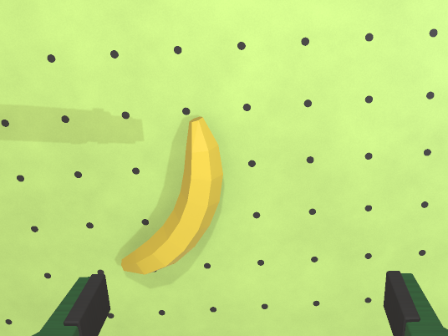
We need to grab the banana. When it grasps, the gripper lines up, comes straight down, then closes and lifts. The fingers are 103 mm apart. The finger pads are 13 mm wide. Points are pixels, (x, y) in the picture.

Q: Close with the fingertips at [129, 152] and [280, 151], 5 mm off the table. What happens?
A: It's held firmly, and lifts cleanly.
